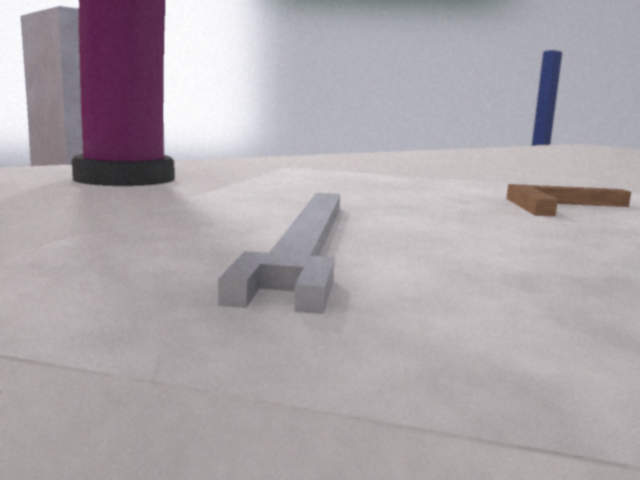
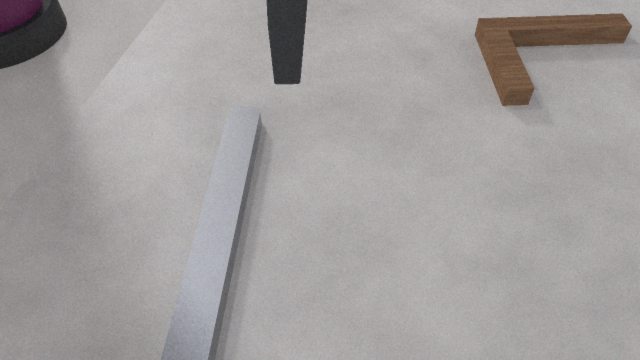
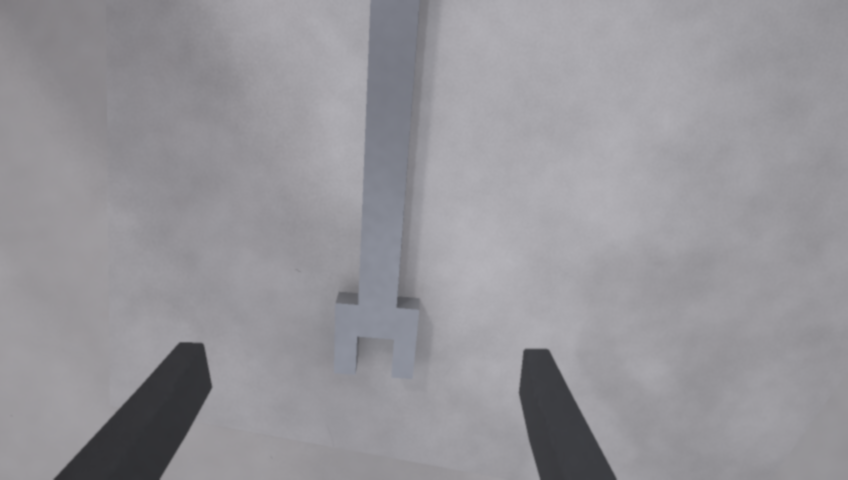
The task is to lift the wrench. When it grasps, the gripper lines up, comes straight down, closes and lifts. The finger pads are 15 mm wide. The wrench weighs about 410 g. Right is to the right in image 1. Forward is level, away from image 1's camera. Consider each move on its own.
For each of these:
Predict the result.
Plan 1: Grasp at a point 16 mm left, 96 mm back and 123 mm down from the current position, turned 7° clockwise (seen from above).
It swings in the fingers, since they grip too far from its center of mass.
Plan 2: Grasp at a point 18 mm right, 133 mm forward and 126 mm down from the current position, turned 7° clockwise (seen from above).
The fingers miss it, and close on air.
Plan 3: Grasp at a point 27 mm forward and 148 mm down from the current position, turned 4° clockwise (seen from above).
A finger hits the table on the way in.
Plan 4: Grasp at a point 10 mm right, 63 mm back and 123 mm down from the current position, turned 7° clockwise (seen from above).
A finger hits the wrench on the way in.
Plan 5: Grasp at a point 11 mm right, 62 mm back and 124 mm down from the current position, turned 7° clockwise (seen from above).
A finger hits the wrench on the way in.
